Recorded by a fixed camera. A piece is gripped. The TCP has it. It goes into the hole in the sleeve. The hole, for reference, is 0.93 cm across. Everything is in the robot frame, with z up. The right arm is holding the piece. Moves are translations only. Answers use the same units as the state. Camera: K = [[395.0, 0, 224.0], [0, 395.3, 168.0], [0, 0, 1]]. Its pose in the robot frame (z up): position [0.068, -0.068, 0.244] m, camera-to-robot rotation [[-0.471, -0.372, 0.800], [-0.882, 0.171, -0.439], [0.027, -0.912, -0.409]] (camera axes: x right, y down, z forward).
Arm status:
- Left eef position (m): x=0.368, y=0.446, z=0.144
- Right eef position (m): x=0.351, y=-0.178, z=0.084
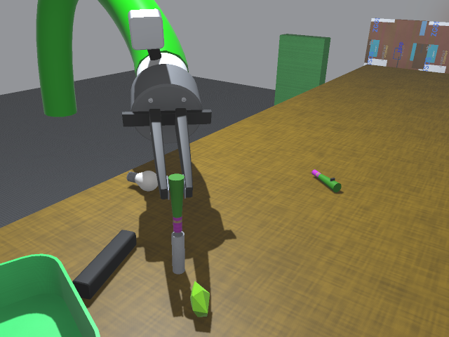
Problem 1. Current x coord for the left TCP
0.368

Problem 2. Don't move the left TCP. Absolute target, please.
x=0.368, y=0.446, z=0.144
